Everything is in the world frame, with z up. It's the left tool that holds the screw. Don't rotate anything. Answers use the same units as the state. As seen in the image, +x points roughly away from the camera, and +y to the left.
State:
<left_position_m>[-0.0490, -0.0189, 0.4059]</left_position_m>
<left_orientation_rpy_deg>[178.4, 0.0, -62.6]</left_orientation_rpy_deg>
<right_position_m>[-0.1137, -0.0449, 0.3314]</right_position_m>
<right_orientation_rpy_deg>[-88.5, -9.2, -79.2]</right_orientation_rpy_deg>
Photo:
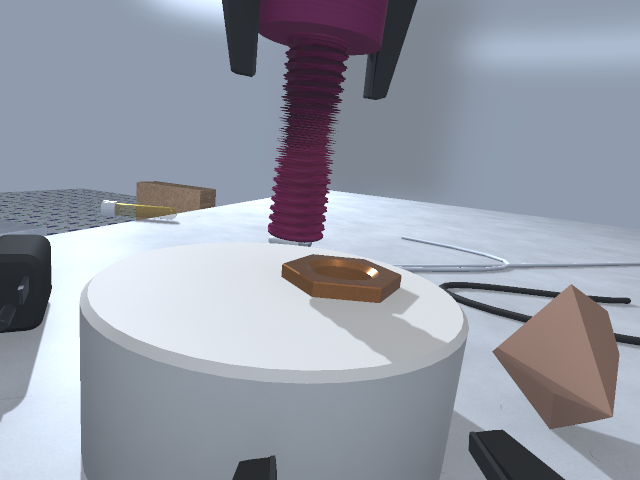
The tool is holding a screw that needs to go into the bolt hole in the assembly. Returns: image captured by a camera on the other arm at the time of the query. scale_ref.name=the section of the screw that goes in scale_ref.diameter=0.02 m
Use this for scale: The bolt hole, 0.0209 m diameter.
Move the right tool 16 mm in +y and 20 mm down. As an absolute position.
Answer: [-0.1137, -0.0289, 0.3114]

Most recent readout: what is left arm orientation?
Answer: [178.4, 0.0, -62.6]
